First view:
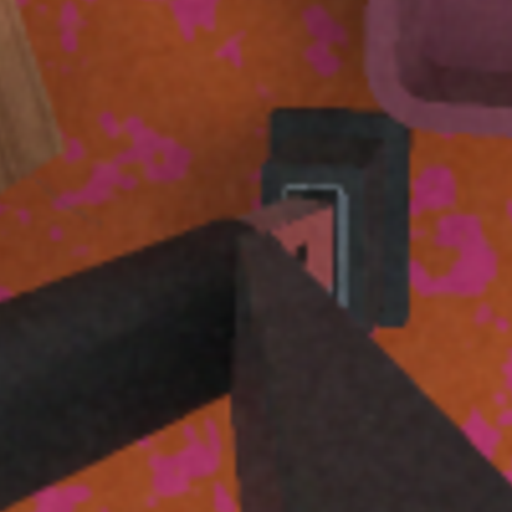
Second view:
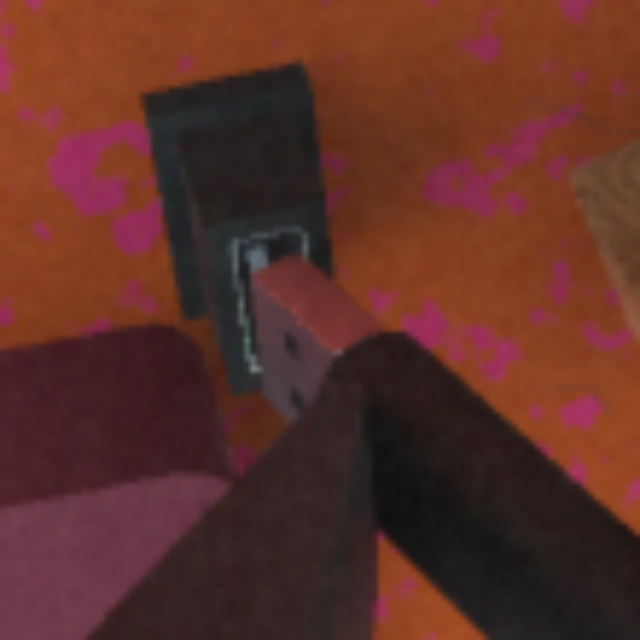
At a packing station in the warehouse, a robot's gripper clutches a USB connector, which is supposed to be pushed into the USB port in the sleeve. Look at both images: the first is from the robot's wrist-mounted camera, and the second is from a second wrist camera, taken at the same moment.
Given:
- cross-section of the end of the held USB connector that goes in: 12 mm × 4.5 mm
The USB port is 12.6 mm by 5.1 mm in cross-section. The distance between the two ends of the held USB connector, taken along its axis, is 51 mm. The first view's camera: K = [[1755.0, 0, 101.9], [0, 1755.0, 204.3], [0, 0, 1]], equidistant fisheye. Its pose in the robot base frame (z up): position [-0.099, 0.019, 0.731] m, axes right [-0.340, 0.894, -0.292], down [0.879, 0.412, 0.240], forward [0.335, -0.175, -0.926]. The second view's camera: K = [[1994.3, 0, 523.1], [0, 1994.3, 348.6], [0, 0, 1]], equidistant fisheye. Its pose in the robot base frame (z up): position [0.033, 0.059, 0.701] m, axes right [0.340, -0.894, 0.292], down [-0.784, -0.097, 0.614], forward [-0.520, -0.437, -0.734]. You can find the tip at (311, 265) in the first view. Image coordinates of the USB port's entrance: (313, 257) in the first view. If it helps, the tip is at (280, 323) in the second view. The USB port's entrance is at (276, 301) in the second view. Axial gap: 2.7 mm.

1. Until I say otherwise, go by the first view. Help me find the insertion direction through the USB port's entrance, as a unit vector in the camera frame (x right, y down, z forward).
[0.29, -0.24, 0.93]
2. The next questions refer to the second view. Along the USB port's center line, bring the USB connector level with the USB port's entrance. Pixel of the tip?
(273, 302)
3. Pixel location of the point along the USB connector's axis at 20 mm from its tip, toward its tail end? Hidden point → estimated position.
(433, 469)
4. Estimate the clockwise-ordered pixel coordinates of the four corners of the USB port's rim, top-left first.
(233, 243), (300, 228), (317, 357), (254, 371)
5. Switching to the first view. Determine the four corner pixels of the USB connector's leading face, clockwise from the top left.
(291, 195), (335, 203), (330, 335), (287, 325)
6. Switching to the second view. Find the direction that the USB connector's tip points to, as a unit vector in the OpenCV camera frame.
[-0.60, -0.51, 0.61]
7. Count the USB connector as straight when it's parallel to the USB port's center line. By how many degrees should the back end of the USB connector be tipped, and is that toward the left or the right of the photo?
20°, toward the left.
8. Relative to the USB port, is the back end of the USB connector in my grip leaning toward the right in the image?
Yes
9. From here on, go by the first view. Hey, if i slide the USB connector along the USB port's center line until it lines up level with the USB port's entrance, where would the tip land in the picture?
(316, 257)
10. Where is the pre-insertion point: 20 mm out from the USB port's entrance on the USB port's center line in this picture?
(267, 326)
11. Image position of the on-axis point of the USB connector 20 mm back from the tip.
(181, 324)
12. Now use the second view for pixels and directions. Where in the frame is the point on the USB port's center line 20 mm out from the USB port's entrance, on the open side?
(335, 475)
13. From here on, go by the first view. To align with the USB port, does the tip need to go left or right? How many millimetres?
0.3 mm left
